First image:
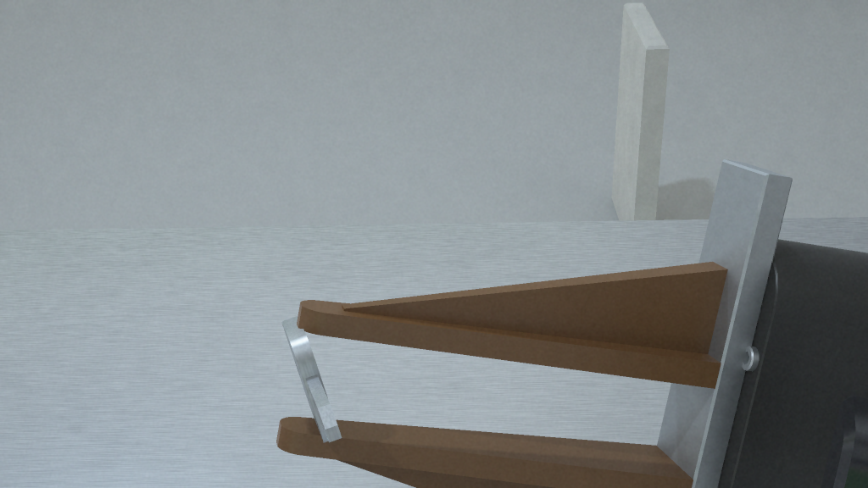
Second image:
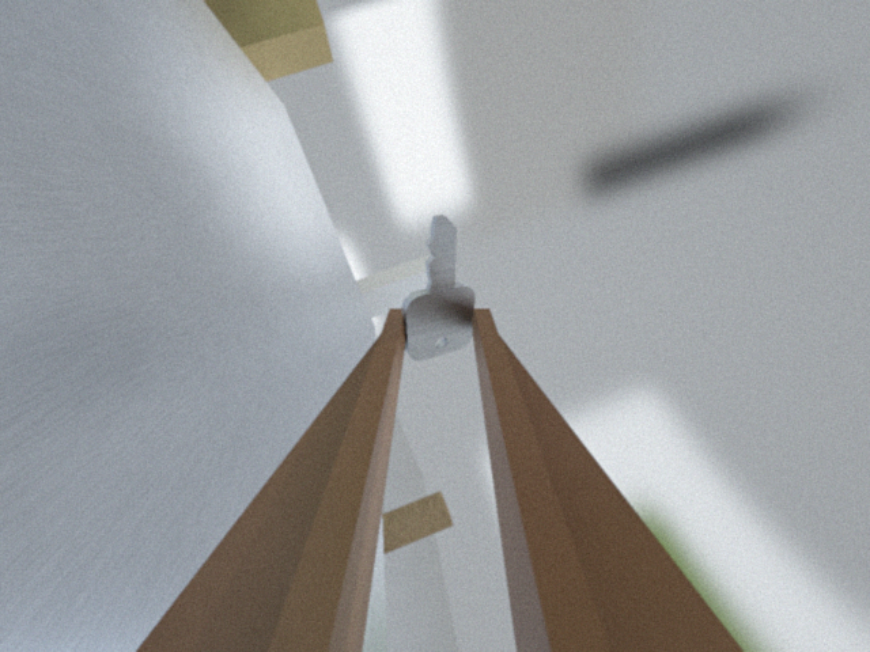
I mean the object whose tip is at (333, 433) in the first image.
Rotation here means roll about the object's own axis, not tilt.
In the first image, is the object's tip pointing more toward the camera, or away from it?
toward
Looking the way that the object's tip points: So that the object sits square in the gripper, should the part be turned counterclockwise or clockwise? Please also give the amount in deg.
27° counterclockwise
